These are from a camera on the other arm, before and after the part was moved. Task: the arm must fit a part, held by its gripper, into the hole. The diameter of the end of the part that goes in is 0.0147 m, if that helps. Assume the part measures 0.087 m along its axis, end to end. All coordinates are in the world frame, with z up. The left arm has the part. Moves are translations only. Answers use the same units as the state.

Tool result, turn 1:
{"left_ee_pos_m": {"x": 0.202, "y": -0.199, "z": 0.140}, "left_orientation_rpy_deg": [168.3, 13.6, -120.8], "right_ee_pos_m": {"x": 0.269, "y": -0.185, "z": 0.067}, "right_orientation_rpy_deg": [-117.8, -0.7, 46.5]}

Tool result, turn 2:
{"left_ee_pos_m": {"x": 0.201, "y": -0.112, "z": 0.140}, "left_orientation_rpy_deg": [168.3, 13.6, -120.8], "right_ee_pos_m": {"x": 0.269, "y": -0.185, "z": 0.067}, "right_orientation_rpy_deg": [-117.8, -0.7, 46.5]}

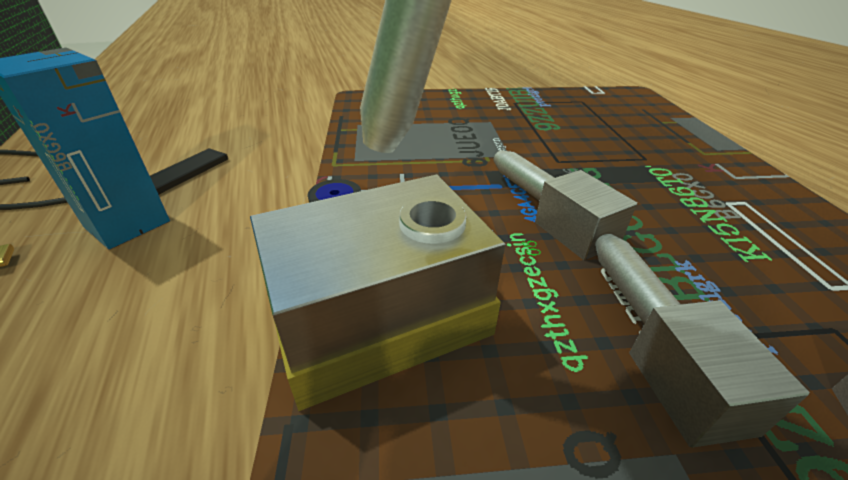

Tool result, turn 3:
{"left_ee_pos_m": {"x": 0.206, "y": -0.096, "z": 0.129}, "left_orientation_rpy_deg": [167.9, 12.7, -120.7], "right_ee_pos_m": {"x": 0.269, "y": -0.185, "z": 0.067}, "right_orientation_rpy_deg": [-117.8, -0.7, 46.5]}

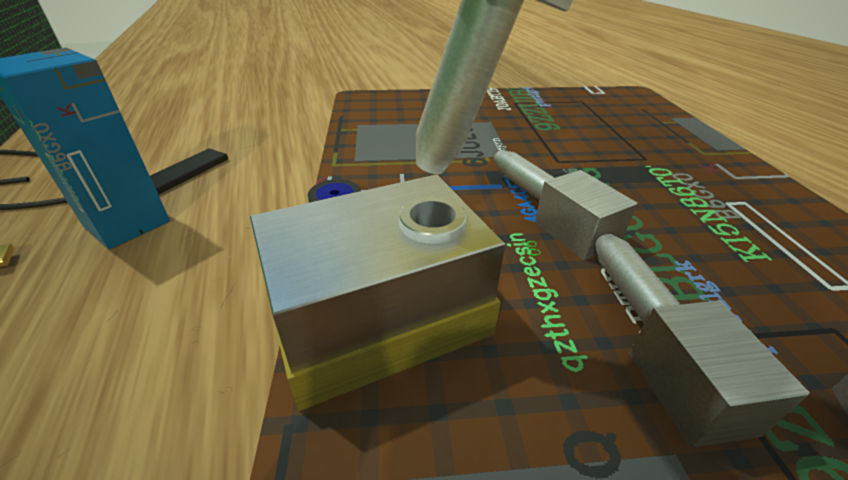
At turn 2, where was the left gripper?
{"x": 0.201, "y": -0.112, "z": 0.140}
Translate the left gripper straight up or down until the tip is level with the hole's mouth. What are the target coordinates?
{"x": 0.206, "y": -0.096, "z": 0.110}
